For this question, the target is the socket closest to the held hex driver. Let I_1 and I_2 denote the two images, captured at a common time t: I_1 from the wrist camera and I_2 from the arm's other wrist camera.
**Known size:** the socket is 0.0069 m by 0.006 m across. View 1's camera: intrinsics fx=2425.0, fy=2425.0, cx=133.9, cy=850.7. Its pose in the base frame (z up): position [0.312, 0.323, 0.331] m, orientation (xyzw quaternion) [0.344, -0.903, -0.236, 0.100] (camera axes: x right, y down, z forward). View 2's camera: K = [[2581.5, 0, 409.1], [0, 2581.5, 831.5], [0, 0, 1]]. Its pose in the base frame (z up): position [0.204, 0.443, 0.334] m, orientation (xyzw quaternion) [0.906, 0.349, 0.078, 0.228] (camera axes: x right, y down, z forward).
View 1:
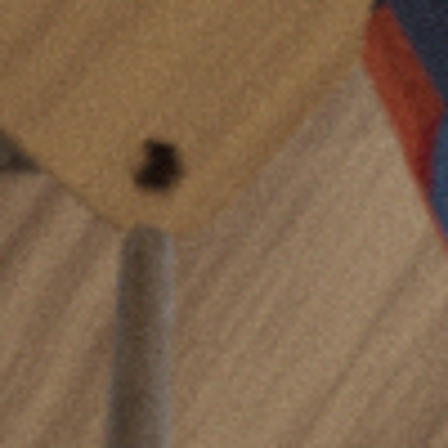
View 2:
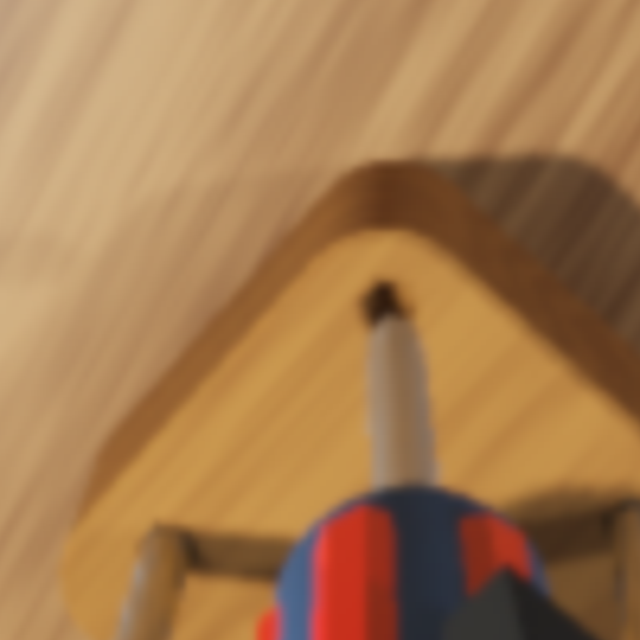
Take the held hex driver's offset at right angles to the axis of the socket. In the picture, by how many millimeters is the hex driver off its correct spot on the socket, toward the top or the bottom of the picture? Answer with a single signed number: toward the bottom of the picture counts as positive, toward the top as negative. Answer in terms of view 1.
+3.1 mm

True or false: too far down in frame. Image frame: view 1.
True

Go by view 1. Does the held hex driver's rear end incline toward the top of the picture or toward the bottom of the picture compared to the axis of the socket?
Down

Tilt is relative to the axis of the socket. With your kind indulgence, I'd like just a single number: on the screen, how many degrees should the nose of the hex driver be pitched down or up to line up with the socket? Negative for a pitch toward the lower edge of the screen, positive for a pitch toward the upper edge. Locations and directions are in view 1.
-2°

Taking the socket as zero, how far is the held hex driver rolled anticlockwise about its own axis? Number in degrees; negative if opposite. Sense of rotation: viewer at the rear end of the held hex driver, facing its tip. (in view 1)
0
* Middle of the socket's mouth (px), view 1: (154, 167)
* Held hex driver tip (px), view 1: (147, 247)
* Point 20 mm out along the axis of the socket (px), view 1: (158, 211)
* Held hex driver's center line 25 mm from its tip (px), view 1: (143, 324)
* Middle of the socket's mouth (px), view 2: (388, 308)
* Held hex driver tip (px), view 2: (396, 342)
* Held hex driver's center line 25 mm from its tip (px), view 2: (400, 406)
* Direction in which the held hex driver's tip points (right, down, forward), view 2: [-0.02, -0.43, 0.90]
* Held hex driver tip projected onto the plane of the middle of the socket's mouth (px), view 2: (400, 282)
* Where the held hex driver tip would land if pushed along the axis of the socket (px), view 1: (143, 193)
